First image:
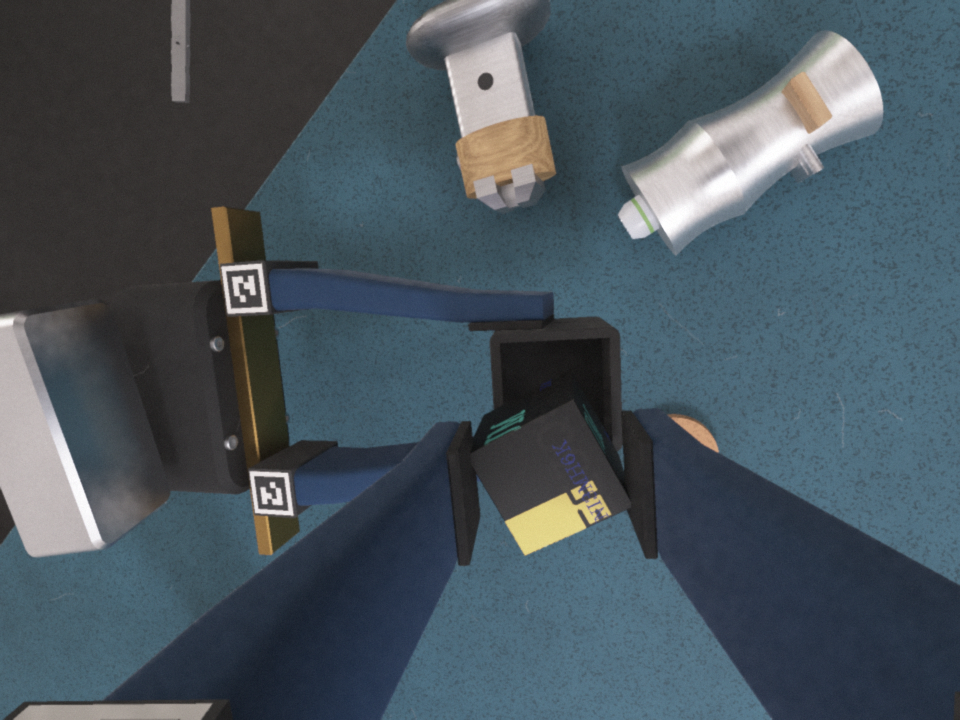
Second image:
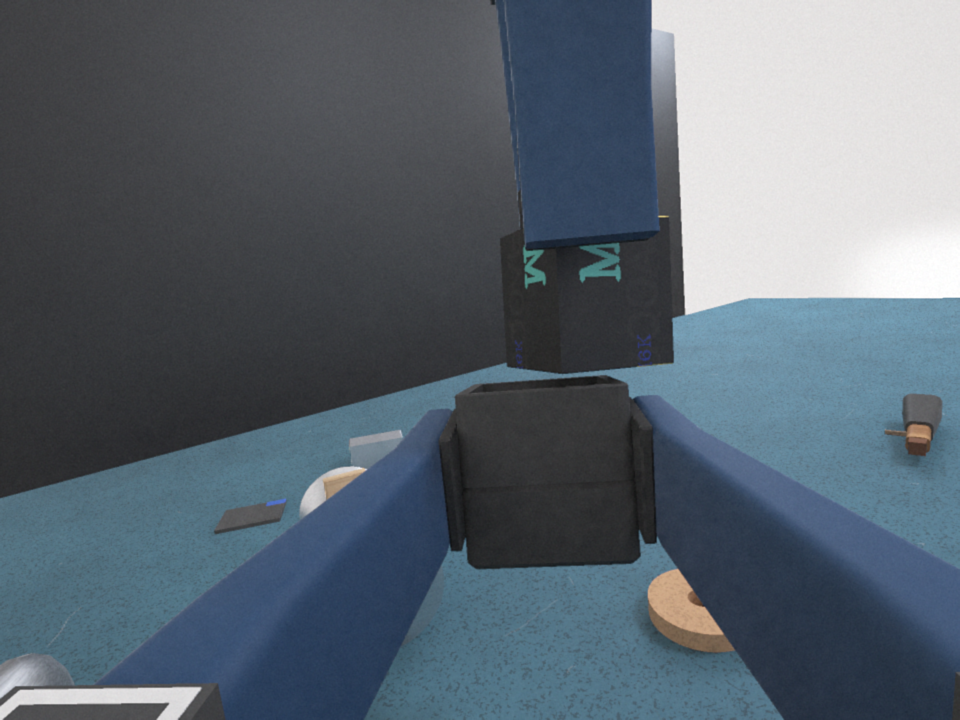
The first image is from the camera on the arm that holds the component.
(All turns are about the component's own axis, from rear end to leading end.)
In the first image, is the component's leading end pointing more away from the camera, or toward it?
away
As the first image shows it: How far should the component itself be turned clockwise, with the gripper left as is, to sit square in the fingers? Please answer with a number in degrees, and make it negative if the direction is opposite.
+24.8
